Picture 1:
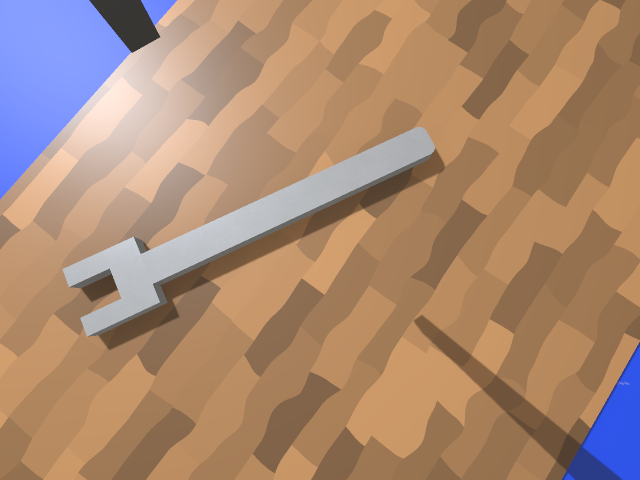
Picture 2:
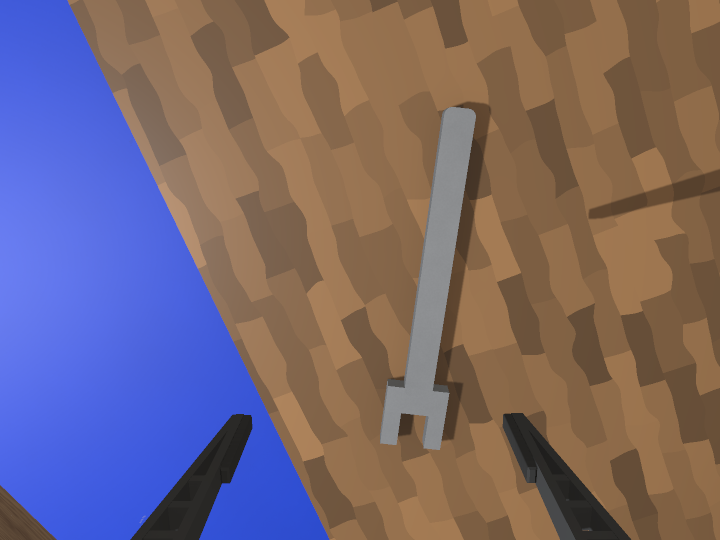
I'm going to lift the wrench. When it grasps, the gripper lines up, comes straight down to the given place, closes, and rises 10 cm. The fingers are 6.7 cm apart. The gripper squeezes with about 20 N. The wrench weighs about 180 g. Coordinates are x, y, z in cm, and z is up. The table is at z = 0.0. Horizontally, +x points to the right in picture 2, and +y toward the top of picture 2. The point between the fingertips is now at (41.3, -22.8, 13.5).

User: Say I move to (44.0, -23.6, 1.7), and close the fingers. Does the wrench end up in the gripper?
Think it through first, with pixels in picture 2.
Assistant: Open fingertips: (362, 312) and (504, 311)
Their height above the table: 1.7 cm
Way in: clear.
Between the pads: nothing. They close 0.9 cm short of it.
Answer: No

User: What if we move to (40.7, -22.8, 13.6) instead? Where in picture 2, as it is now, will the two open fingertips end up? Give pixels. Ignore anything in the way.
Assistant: (229, 424) and (482, 423)
